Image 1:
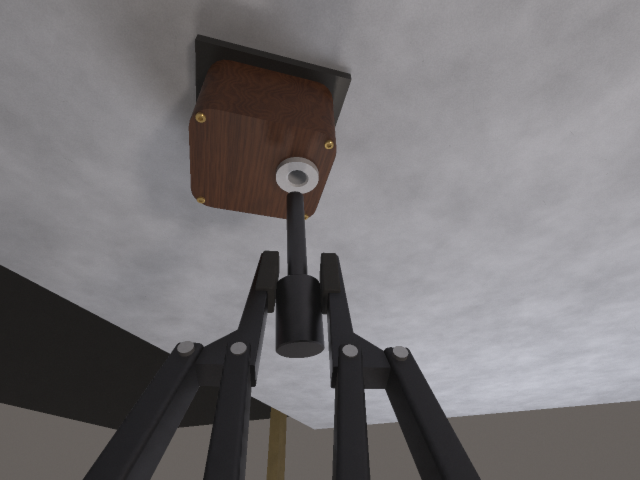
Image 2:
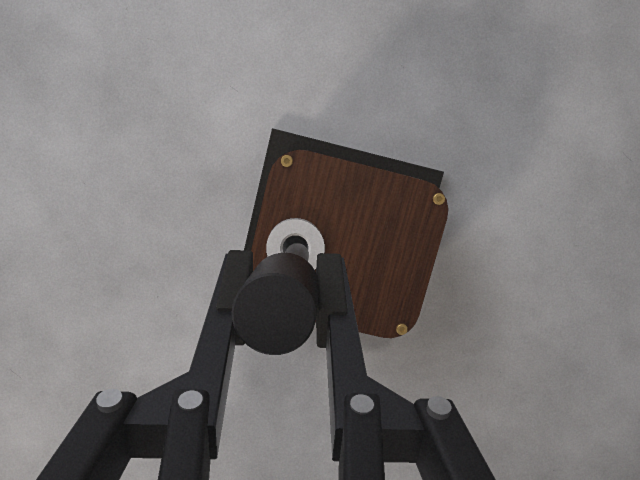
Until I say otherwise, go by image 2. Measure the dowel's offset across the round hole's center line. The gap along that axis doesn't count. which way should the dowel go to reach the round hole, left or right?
left

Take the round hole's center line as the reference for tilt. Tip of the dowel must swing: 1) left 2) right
1

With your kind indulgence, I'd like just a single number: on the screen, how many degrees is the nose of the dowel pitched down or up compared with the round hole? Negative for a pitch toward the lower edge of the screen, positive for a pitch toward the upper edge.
-1.9°

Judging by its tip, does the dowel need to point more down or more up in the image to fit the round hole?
up
